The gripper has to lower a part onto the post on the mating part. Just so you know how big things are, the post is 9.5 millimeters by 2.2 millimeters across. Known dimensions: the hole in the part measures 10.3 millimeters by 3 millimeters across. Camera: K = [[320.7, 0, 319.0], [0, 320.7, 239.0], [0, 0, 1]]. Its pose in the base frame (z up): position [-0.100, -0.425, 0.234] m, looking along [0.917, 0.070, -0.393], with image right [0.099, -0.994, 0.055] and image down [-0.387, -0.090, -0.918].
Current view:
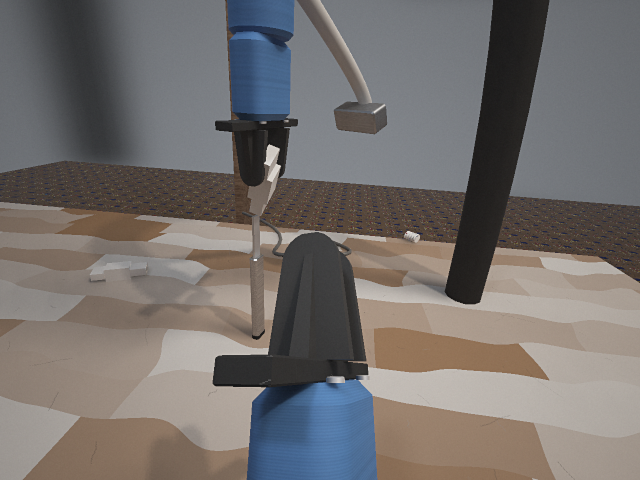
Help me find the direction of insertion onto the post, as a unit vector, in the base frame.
[0.00, 0.00, -1.00]

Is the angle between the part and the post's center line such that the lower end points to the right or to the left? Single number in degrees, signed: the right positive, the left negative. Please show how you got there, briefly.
Lower end at (258, 207)
50 mm back along its center line: (266, 168)
If it were straight, that would be at (257, 151)
The difference has a component of 8.3 px to the right
At about 1.22 px/mm, that's 8.3 / 1.22 = 6.8 mm
Its upper end leans asin(6.8 / 50) = 8° that way, so its lower end points to the left
Final answer: -8

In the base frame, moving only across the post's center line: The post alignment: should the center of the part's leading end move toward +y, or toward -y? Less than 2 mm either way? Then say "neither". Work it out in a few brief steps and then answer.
Move to the right ≈ -2.9 mm, along [0.28, -0.96, 0.00]
Move further from the camera ≈ -6.8 mm, along [0.96, 0.28, 0.00]
y: -2.9 × -0.96 + -6.8 × 0.28 = 0.9 mm
Final answer: neither

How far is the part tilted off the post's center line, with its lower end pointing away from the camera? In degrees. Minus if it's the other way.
34

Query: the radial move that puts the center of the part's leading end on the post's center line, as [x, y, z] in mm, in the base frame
[-7.3, 0.9, 0.0]

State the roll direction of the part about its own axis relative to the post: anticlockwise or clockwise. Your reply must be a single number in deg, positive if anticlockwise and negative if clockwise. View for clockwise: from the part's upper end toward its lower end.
12

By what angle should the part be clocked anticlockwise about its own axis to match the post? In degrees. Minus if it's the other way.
-12

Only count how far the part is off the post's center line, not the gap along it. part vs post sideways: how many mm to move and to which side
2.9 mm, left

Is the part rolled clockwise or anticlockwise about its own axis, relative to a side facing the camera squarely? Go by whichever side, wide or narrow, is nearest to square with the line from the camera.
Clockwise

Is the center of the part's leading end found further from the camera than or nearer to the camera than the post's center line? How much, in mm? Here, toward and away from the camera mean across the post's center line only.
Can't tell exactly from this view: somewhere between 2.0 mm further and 14.0 mm further. A closer look or another angle would help.

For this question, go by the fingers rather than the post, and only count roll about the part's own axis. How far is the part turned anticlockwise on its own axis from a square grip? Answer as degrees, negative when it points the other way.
18

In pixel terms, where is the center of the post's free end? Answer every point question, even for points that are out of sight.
(255, 215)

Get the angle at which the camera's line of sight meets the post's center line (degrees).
71

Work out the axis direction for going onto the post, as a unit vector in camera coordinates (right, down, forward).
[-0.06, 0.92, 0.39]

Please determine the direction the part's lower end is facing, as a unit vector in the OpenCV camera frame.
[-0.28, 0.54, 0.80]

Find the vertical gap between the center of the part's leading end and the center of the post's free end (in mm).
5.9

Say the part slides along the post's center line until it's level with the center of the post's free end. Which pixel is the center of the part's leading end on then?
(258, 213)
